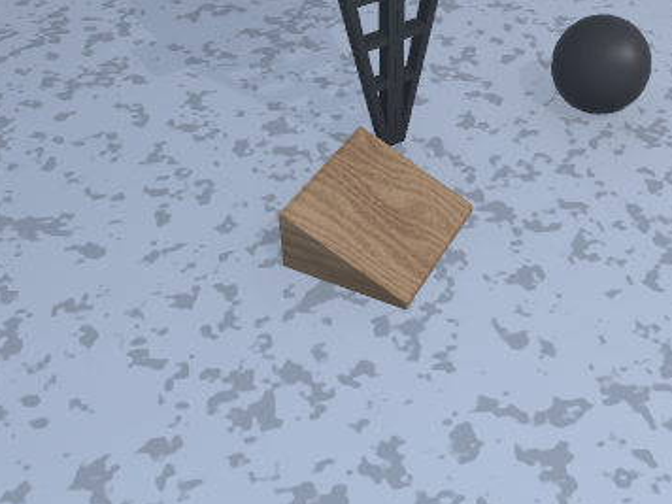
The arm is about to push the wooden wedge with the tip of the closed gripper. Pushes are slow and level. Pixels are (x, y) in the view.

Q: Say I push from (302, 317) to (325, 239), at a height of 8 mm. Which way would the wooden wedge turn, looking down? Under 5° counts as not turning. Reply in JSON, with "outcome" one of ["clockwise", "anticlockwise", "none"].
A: {"outcome": "clockwise"}
